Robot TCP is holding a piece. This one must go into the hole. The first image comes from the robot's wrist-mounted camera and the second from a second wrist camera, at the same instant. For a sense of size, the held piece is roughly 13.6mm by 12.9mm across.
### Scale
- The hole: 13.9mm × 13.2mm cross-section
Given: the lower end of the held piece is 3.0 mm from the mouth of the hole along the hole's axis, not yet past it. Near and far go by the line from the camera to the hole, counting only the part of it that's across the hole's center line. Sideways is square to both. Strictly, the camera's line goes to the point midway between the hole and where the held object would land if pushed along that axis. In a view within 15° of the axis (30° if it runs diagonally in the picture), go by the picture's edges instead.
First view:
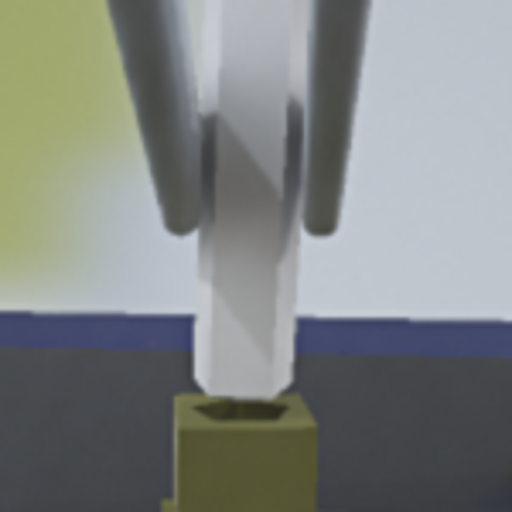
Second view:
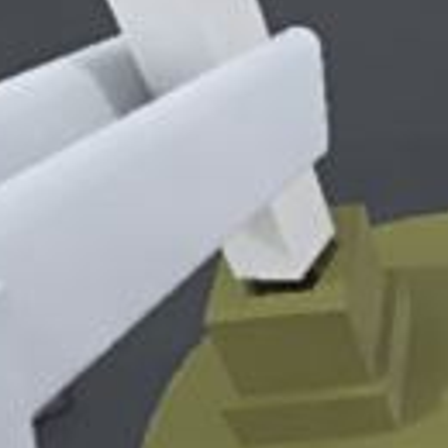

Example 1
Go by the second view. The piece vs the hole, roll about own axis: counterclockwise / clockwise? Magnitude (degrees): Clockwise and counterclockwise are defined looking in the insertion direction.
clockwise, 7°
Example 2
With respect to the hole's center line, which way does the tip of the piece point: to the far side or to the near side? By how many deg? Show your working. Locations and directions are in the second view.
If it were straight, the piece would be seen about 45° from end-on
It's seen about 40° from end-on
Its top leans 45 - 40 = 5° to the near side, so its tip points to the far side
Final answer: far side, 5°
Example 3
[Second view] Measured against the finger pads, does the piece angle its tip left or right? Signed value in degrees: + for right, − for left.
-2
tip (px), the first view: [241, 389]
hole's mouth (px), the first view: [242, 410]
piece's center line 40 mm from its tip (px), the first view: [254, 84]
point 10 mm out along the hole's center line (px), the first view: [243, 338]
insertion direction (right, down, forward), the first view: [0.00, 0.96, 0.27]
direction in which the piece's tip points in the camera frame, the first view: [-0.03, 0.94, 0.34]
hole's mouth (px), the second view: [287, 260]
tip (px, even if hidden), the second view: [281, 246]
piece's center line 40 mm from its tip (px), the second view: [195, 30]
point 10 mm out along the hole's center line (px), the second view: [268, 210]
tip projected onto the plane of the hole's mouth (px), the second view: [286, 260]
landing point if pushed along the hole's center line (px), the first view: [241, 410]
